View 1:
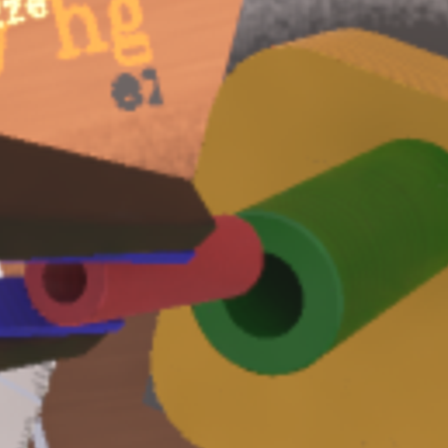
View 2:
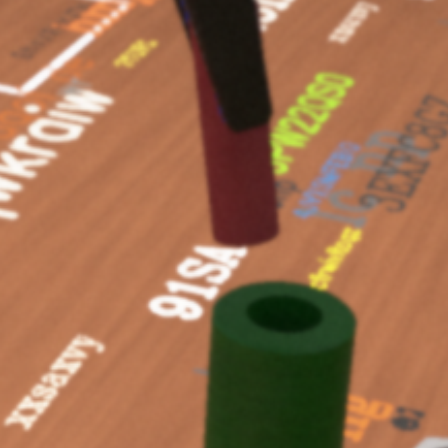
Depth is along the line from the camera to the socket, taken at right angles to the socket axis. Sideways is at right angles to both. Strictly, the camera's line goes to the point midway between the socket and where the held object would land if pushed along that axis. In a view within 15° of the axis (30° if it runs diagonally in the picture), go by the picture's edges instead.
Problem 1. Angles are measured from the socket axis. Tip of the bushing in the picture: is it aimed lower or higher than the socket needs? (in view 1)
lower
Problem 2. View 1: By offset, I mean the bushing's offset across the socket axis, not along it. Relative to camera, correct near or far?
Far
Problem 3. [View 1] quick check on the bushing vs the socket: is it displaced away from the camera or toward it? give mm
toward the camera, 3.2 mm
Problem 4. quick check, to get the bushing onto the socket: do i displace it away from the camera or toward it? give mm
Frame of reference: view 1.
away from the camera, 3.2 mm
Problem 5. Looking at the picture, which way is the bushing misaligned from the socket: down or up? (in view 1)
Up
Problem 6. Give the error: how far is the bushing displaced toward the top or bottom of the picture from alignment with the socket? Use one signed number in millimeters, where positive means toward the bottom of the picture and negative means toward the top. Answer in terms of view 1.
-4.9 mm
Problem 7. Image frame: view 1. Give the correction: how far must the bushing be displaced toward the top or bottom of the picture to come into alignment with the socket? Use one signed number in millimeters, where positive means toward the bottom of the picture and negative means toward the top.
+4.9 mm
